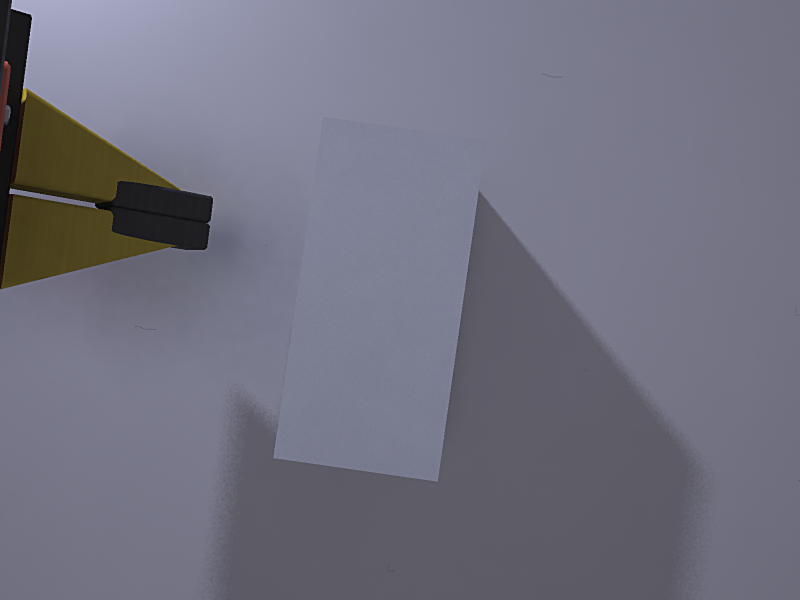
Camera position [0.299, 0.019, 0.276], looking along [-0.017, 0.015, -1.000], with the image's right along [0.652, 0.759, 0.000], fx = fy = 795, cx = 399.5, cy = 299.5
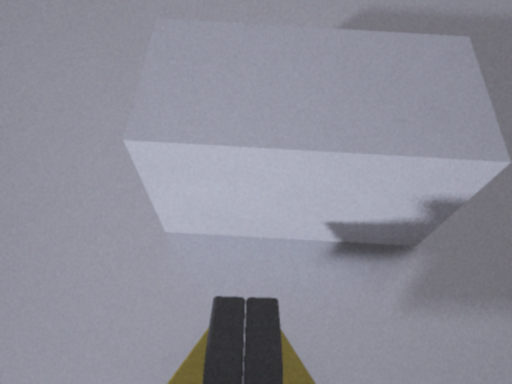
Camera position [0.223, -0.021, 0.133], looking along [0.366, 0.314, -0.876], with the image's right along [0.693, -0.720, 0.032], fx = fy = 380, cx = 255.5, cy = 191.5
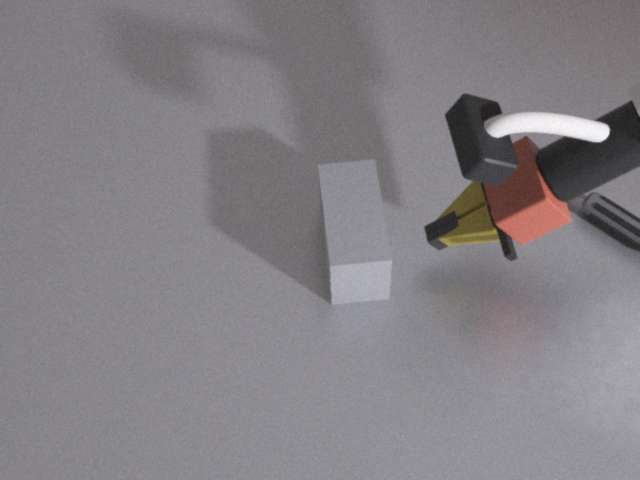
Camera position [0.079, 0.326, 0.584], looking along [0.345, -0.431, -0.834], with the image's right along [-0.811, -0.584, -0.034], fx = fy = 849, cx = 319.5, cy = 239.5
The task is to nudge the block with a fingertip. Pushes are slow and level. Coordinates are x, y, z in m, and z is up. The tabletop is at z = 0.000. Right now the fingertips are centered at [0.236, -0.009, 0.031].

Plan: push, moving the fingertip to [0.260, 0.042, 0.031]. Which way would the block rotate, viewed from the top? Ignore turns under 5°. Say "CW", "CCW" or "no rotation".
CW

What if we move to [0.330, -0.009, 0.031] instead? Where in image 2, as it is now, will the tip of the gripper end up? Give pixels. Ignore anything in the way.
[434, 121]

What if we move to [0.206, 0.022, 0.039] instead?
[61, 316]
